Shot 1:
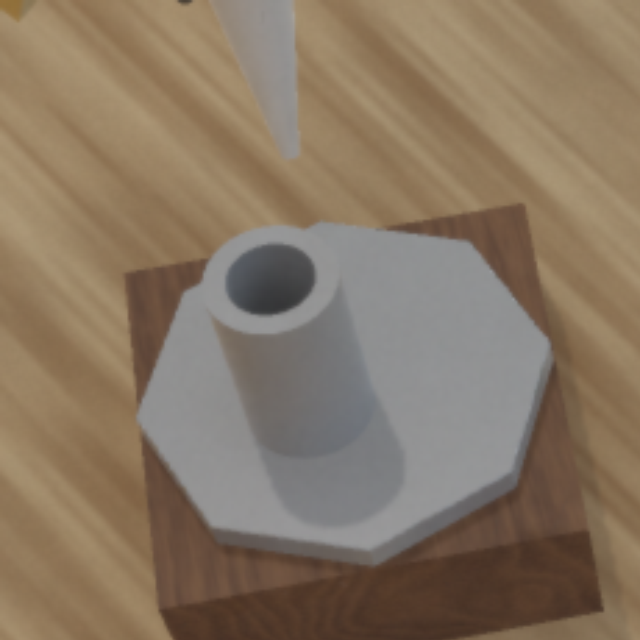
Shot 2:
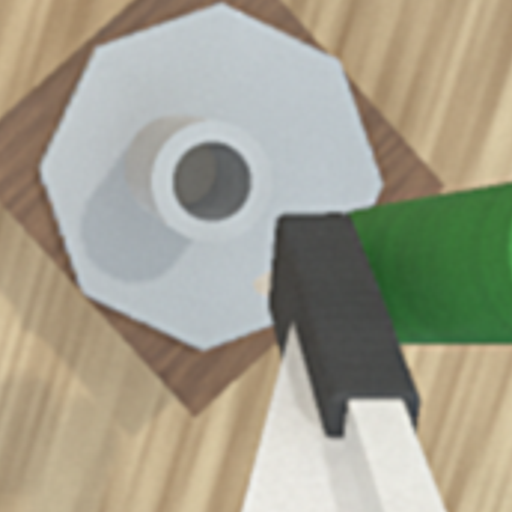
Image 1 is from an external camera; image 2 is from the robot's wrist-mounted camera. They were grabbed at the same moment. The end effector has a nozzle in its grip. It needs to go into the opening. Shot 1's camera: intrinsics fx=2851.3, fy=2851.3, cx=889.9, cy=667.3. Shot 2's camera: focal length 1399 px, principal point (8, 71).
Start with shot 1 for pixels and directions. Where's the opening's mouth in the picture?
(270, 279)

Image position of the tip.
(290, 154)

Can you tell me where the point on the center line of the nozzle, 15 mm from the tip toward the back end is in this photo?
(264, 45)

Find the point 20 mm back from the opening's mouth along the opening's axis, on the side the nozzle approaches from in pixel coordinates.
(238, 180)

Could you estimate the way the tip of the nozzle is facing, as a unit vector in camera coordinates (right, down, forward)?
[0.06, 0.73, 0.68]

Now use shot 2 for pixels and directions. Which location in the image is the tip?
(261, 285)

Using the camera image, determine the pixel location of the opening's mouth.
(212, 181)

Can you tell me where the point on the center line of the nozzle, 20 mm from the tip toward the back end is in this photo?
(341, 278)

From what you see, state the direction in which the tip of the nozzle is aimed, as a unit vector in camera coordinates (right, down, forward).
[-0.28, 0.18, 0.94]

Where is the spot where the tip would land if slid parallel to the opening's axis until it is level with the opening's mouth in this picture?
(211, 252)

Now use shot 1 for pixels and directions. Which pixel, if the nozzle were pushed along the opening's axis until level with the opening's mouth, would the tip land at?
(335, 311)

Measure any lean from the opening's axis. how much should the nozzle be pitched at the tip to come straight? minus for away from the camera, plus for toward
-16.6°

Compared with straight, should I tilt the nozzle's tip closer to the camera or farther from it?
Farther from the camera.

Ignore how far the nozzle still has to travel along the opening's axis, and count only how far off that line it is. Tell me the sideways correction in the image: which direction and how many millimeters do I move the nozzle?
Left, 6.9 mm

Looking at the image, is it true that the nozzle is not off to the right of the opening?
No

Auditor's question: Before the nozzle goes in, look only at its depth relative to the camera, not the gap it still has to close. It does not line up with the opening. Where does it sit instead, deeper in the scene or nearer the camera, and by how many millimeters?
Nearer the camera, 8.0 mm

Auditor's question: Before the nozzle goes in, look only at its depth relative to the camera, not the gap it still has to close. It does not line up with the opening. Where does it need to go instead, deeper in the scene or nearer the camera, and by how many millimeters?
Deeper in the scene, 8.0 mm

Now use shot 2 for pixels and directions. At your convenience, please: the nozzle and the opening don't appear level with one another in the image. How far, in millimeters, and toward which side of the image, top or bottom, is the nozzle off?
Toward the bottom, 10.6 mm

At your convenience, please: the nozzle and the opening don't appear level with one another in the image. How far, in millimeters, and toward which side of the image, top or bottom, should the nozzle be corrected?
Toward the top, 10.6 mm
